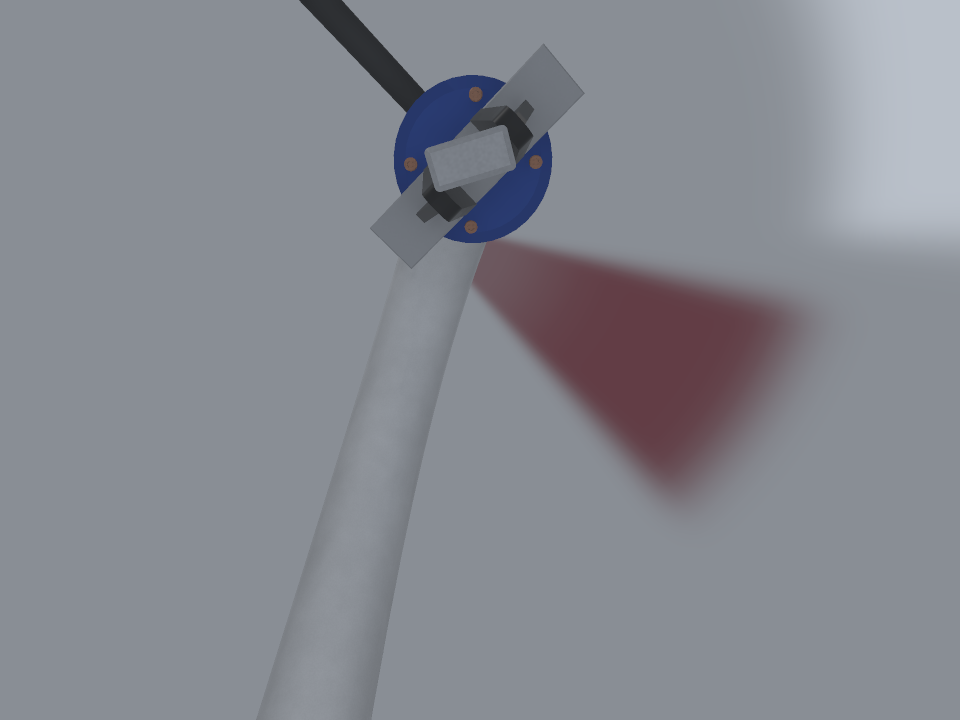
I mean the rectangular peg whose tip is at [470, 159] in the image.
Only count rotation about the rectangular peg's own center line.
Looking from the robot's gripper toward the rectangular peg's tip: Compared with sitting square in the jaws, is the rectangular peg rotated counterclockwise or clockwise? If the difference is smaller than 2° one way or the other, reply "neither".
Counterclockwise
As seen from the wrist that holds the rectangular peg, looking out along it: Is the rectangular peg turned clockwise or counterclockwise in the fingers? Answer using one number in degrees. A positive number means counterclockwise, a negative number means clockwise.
28
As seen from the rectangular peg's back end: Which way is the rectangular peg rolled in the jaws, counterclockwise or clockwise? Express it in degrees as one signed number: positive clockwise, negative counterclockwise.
-28
